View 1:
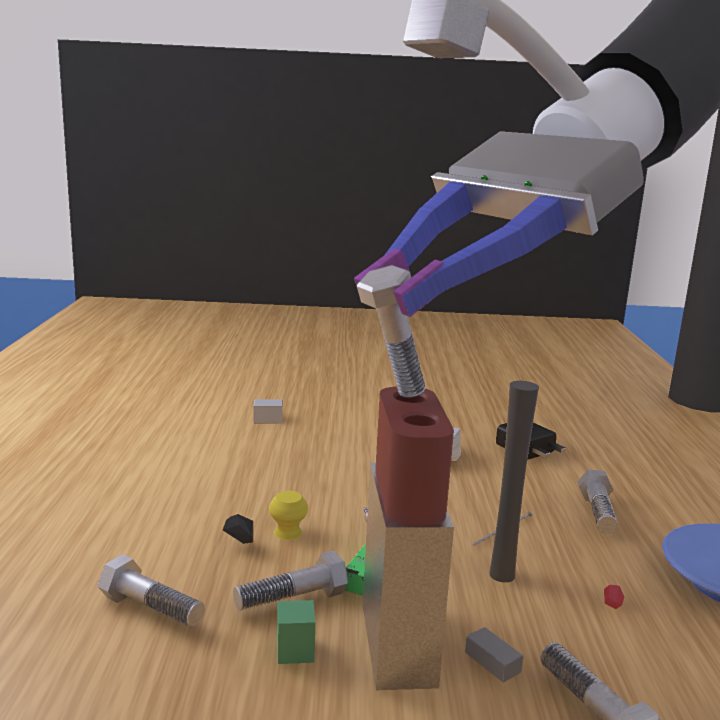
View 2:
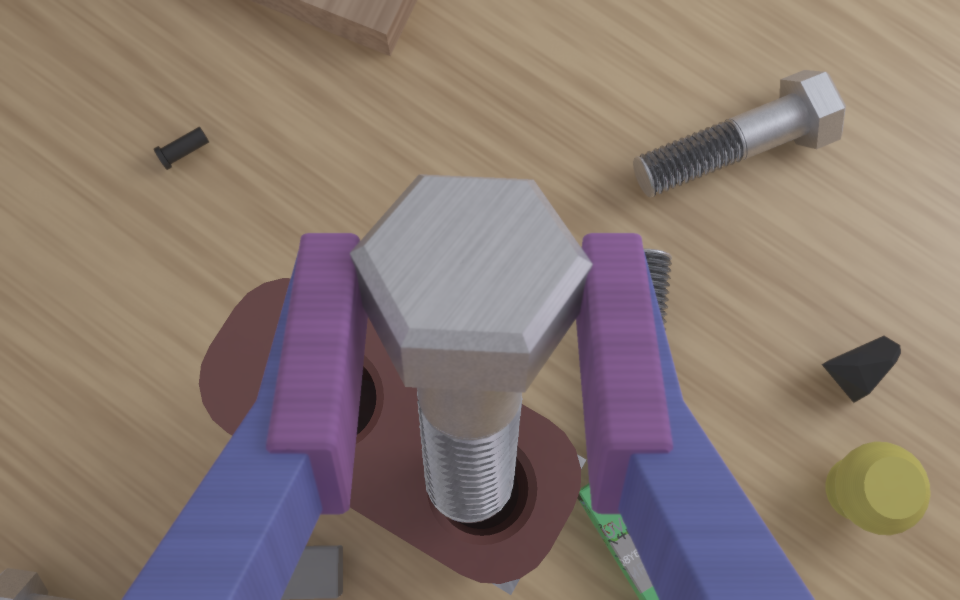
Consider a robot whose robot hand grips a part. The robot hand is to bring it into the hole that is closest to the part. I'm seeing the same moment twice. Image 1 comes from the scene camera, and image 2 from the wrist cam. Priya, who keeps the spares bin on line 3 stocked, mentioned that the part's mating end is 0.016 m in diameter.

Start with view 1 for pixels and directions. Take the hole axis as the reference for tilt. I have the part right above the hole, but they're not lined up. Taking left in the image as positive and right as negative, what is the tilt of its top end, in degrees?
16°
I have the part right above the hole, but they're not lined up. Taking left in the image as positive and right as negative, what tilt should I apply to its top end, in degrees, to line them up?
-16°
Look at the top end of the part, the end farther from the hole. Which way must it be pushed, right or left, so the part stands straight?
Right
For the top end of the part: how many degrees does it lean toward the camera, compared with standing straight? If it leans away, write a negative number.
+13°
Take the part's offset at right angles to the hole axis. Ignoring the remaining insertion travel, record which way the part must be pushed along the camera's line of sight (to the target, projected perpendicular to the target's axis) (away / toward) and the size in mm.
Away, 2 mm
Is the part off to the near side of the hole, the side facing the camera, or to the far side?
near
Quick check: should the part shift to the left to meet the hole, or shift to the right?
It should shift to the left.
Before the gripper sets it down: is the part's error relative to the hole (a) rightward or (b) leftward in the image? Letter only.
a
